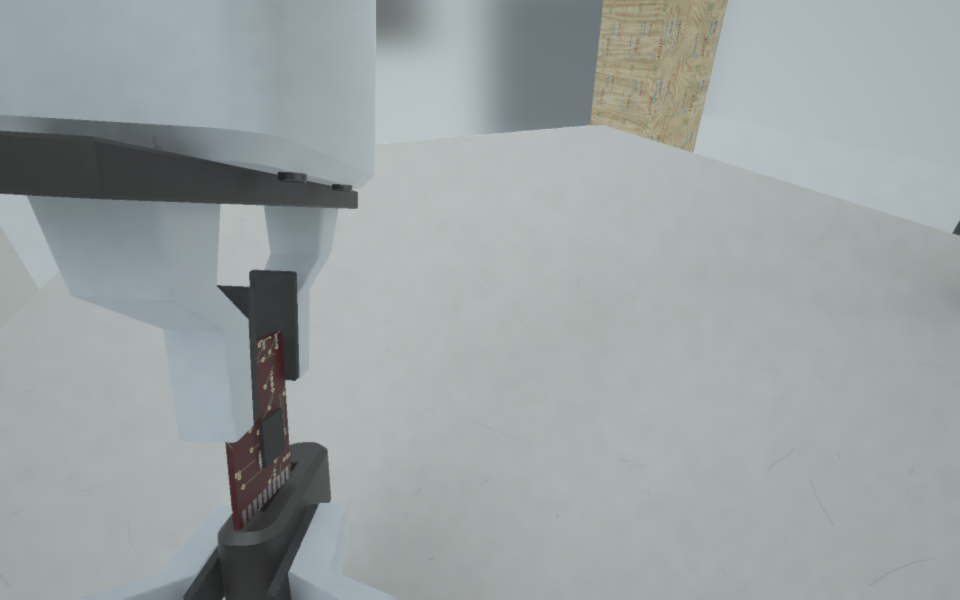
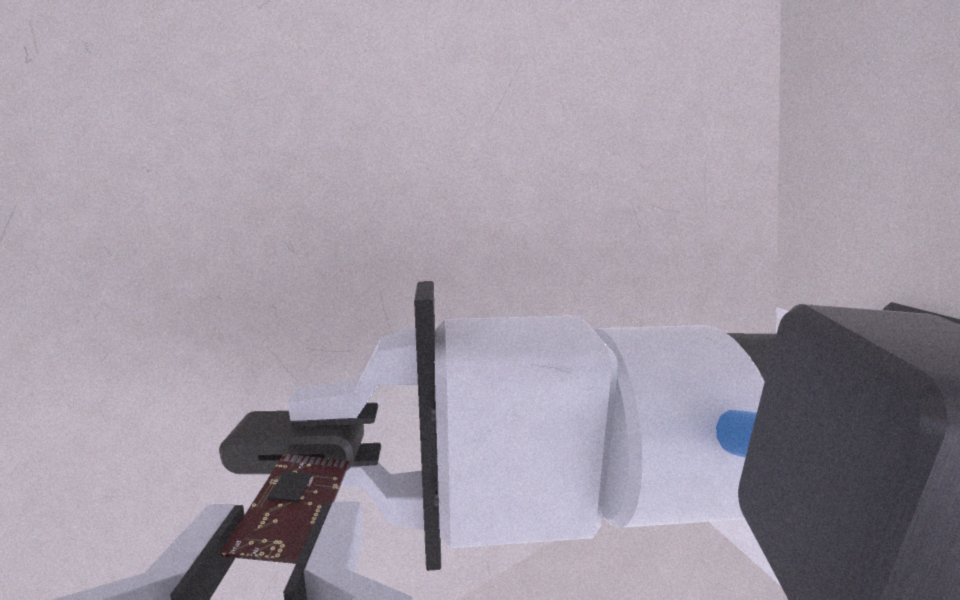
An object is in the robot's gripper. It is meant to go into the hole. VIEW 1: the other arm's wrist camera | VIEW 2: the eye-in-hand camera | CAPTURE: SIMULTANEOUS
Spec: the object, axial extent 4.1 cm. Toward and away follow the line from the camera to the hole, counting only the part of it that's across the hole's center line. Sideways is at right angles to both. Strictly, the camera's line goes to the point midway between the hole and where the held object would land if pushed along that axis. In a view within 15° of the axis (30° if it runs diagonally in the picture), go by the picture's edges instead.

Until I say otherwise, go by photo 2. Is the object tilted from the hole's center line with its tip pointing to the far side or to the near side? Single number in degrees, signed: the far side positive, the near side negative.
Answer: 1.5
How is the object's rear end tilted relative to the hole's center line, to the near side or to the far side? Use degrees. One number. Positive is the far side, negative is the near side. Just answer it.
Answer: -1.5
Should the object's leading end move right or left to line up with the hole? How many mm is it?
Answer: left, 7.7 mm
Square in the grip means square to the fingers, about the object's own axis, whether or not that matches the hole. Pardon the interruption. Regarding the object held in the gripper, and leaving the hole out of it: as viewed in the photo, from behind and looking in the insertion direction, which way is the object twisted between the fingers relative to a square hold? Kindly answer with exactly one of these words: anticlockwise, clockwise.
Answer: clockwise
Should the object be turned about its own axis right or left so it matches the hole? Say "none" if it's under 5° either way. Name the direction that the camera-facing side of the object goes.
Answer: left
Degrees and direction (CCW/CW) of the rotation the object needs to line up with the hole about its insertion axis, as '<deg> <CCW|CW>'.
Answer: 9.0 CCW
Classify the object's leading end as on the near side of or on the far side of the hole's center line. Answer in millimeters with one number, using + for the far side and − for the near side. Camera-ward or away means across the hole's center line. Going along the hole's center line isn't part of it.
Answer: -4.9
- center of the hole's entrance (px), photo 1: (279, 484)
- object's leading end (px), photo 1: (265, 500)
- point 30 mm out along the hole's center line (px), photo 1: (269, 378)
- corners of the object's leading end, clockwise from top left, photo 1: (286, 475), (291, 476), (240, 531), (233, 530)
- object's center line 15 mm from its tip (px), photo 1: (260, 445)
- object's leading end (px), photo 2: (316, 458)
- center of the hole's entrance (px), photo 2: (291, 457)
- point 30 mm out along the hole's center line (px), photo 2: (250, 526)
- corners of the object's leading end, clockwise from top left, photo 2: (284, 452), (349, 460), (349, 464), (283, 457)
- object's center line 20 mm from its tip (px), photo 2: (295, 500)
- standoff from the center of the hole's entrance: 1.4 mm
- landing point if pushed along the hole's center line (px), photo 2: (318, 456)
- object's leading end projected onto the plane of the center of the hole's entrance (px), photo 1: (265, 506)
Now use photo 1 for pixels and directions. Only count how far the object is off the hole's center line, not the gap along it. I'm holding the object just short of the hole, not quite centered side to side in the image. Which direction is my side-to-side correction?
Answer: Rightward.
